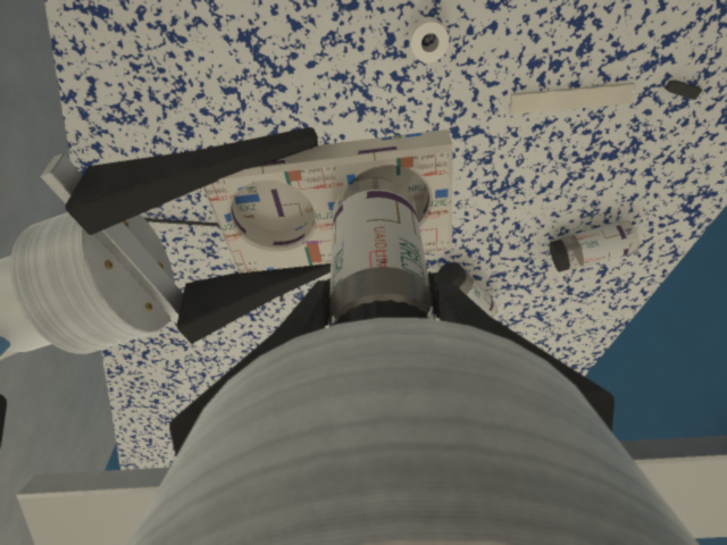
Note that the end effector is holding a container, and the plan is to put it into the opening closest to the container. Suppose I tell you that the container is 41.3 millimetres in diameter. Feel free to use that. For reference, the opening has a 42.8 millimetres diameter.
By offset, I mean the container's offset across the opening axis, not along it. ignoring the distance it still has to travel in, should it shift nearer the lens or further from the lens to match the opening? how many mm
nearer the lens, 1.1 mm
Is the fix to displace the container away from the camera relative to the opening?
No
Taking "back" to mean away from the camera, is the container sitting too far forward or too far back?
too far back
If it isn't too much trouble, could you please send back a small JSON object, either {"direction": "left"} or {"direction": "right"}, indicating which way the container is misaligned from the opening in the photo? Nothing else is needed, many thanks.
{"direction": "left"}
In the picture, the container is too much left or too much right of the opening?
Too much left
